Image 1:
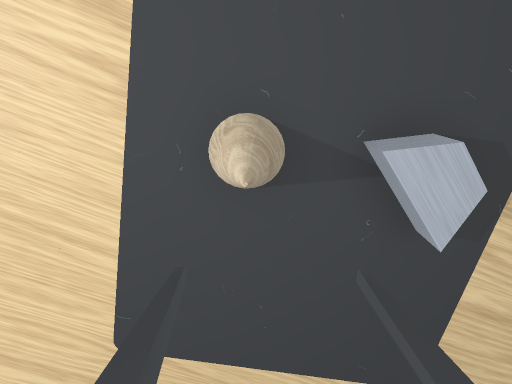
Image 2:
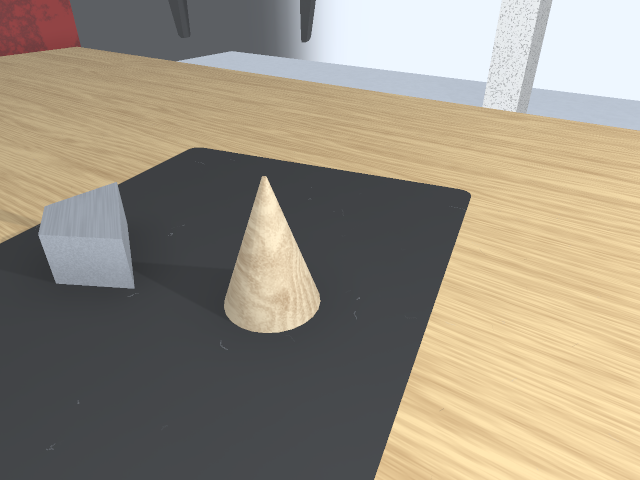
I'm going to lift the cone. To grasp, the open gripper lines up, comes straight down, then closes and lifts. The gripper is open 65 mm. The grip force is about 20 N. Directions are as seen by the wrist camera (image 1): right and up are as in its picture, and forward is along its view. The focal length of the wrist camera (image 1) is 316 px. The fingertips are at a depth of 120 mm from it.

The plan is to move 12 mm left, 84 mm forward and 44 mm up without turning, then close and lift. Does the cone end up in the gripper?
Yes

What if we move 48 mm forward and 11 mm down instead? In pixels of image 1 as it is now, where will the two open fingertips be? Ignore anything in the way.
[206, 270] and [328, 273]

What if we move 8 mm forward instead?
[189, 268] and [350, 271]

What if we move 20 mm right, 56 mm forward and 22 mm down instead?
[245, 287] and [361, 289]

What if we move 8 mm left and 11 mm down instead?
[165, 301] and [336, 304]

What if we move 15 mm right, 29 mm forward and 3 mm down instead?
[230, 264] and [368, 267]

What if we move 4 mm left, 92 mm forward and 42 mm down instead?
[210, 301] and [307, 303]

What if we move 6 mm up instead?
[185, 258] and [356, 261]
